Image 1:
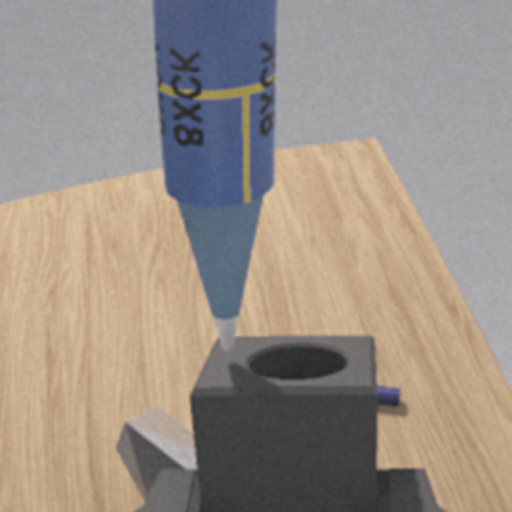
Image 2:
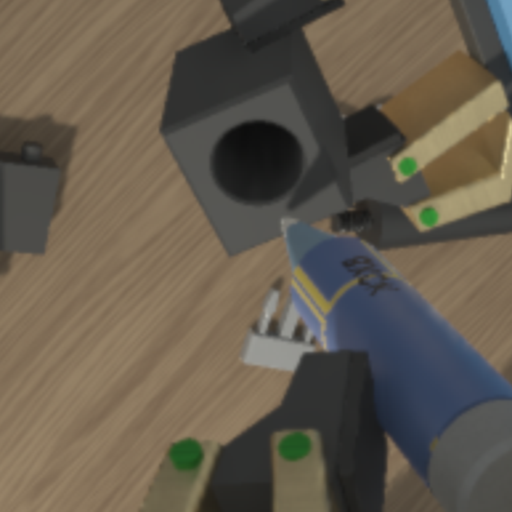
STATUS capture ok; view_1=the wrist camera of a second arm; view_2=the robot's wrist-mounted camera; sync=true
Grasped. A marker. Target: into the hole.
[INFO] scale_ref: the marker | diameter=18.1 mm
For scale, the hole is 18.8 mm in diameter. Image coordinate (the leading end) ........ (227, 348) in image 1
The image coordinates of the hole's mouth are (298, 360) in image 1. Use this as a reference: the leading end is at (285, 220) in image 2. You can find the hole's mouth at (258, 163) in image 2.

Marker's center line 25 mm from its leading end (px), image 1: (221, 235)
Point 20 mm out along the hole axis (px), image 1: (295, 257)
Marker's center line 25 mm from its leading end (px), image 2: (321, 263)
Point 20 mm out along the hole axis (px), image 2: (256, 213)
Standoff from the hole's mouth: 2.7 mm
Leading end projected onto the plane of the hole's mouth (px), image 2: (285, 214)
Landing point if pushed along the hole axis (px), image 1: (228, 361)
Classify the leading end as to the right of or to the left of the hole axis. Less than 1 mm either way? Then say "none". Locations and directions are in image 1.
Left
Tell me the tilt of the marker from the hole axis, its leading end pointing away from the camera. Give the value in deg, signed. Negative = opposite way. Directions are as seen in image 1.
19
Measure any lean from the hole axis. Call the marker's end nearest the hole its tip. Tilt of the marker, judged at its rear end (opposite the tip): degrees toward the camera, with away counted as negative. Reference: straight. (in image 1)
19°
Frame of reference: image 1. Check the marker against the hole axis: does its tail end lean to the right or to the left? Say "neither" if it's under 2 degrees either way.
neither
